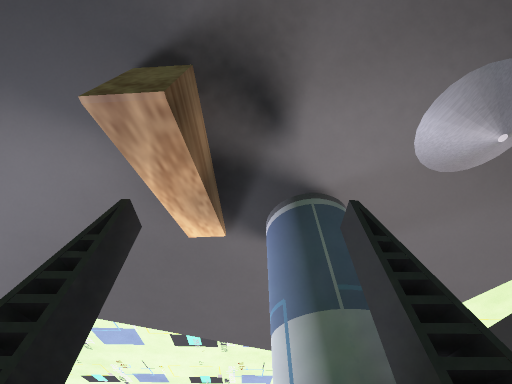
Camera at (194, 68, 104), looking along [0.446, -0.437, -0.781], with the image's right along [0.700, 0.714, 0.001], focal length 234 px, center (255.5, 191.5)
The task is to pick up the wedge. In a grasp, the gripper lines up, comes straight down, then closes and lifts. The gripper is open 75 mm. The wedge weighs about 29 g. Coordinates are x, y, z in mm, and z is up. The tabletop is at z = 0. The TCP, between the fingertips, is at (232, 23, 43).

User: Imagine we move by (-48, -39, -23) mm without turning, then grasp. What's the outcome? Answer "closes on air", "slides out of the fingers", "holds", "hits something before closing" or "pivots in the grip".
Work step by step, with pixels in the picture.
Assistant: Open fingertips: (7, 162) and (186, 164)
Their height above the table: 20 mm
Way in: a finger hits the wedge at (179, 159).
Answer: hits something before closing

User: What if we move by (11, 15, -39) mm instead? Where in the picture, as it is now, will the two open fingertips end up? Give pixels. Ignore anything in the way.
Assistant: (204, 153) and (359, 154)

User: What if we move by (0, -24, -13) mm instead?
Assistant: (121, 220) and (288, 221)

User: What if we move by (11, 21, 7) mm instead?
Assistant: (190, 213) and (425, 214)

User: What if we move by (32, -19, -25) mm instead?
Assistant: (193, 229) and (332, 230)

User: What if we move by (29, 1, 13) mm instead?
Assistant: (195, 276) and (396, 277)

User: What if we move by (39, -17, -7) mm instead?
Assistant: (197, 262) and (351, 263)
